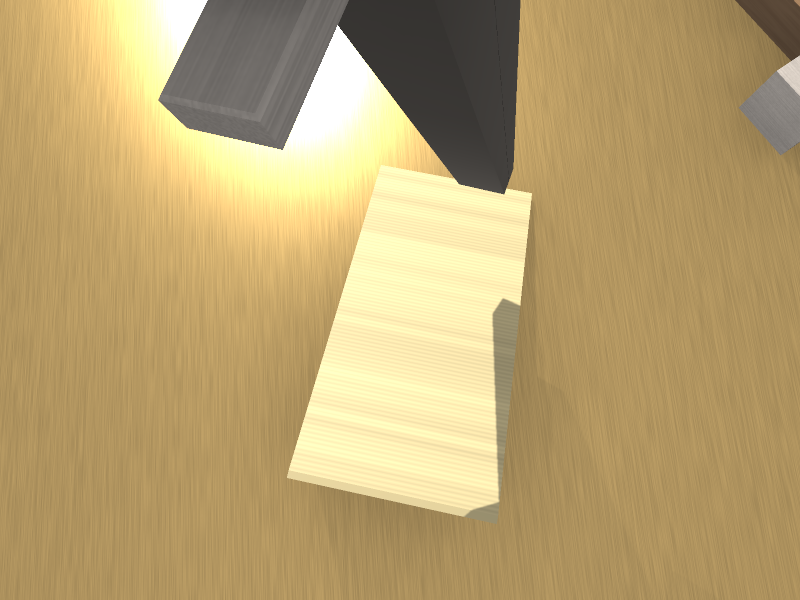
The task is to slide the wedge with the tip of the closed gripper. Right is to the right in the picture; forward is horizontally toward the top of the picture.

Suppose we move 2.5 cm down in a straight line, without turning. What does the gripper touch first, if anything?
Nothing
